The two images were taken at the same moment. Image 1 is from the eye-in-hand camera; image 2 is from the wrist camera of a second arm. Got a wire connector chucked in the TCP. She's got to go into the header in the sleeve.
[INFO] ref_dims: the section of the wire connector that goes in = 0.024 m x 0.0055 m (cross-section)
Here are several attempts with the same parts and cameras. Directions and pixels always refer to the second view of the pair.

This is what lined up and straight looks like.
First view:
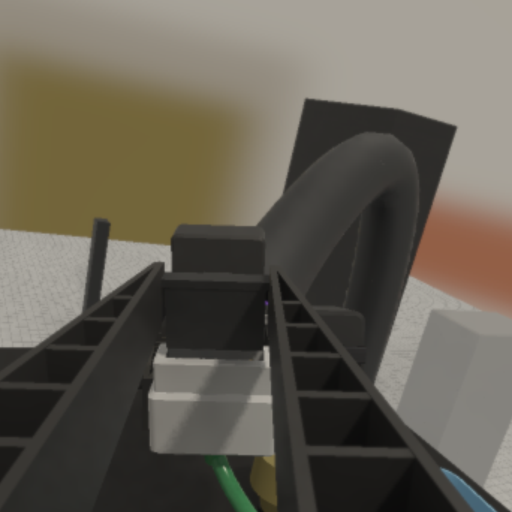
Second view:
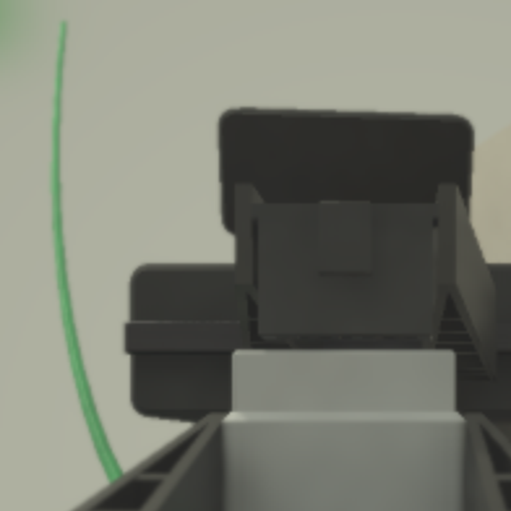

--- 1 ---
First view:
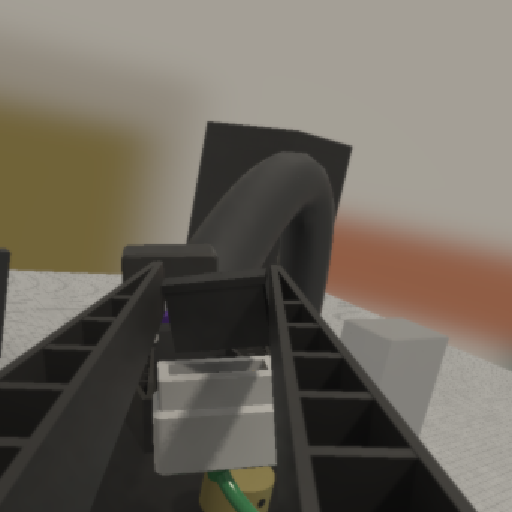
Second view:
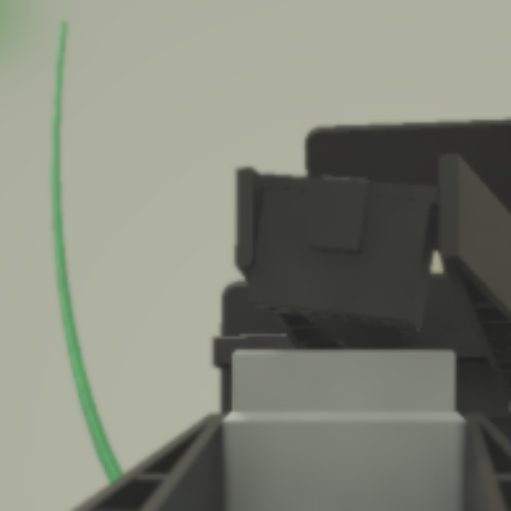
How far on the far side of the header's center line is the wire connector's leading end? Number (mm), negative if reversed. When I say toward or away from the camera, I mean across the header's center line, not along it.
-1.4

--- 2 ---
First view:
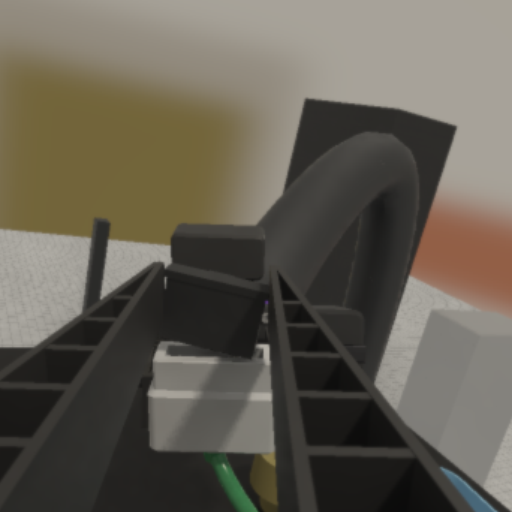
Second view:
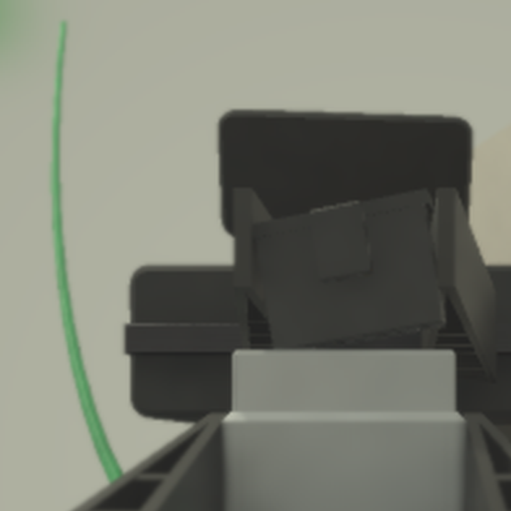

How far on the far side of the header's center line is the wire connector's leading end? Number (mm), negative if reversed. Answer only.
0.6

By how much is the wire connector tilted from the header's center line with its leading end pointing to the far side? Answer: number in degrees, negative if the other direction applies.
-1

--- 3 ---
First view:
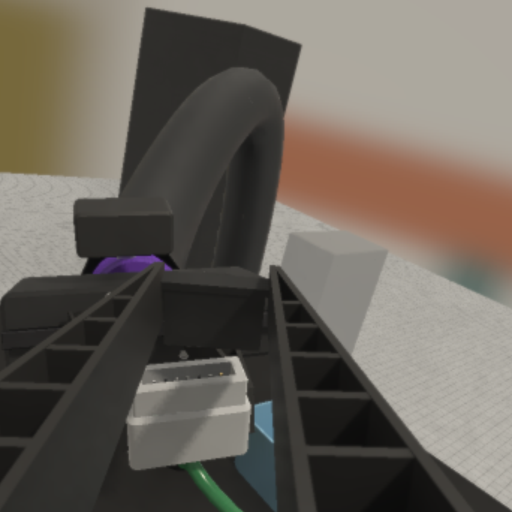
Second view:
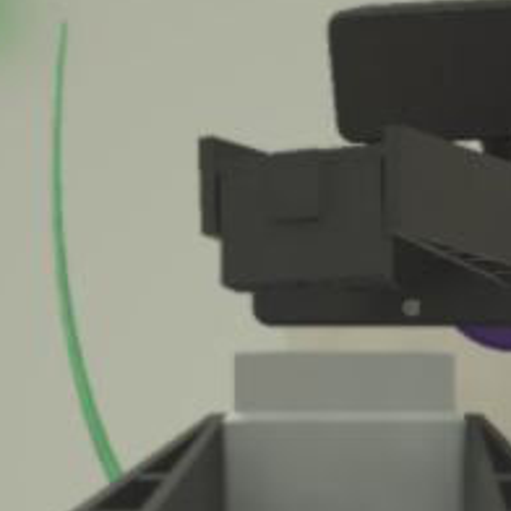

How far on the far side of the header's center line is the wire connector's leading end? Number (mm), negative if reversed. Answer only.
2.4

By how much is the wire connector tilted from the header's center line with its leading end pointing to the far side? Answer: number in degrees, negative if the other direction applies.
-2

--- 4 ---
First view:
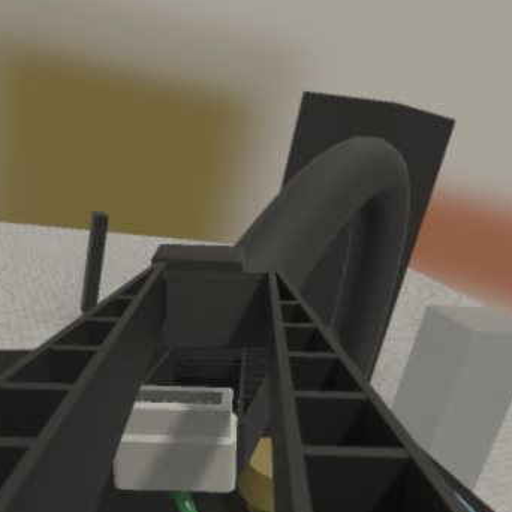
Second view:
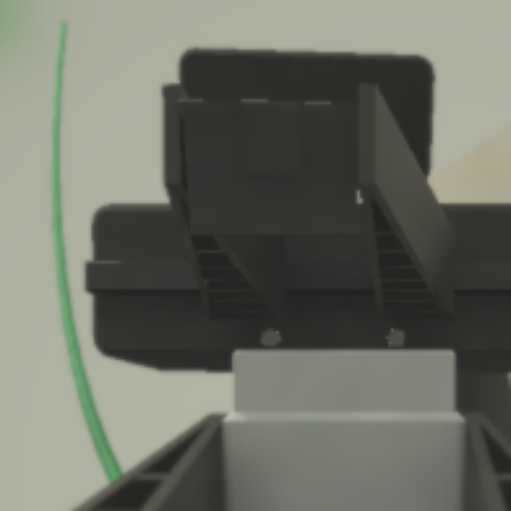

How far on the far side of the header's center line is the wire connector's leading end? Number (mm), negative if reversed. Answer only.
7.9

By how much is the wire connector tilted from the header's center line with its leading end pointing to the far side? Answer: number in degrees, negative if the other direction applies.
21

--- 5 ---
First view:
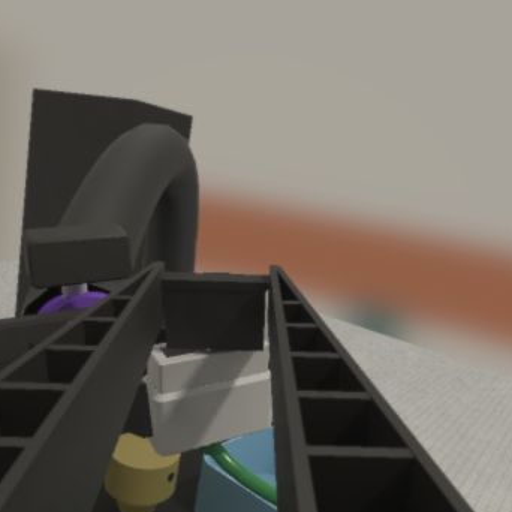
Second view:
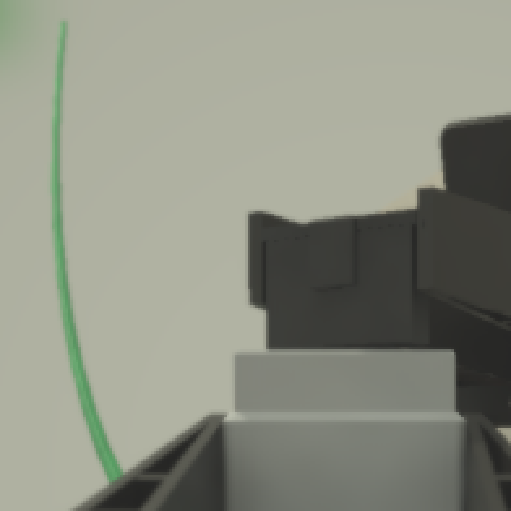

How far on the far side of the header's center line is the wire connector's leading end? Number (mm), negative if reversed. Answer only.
3.7

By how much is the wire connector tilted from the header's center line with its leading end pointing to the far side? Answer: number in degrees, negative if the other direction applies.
0
